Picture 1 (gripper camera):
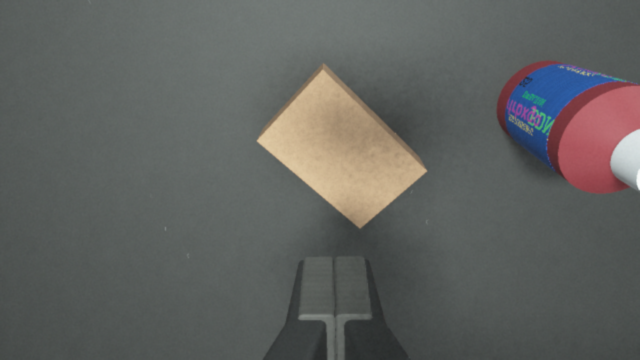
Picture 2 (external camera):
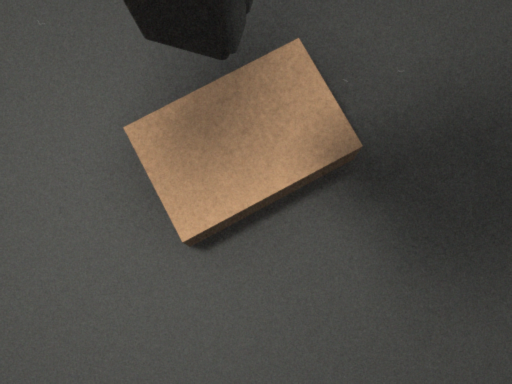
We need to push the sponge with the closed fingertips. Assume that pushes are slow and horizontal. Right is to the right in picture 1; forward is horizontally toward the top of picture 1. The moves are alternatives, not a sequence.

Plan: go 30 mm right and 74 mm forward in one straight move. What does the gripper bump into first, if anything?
Nothing

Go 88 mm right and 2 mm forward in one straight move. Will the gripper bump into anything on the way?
No

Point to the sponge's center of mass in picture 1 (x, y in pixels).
(342, 149)
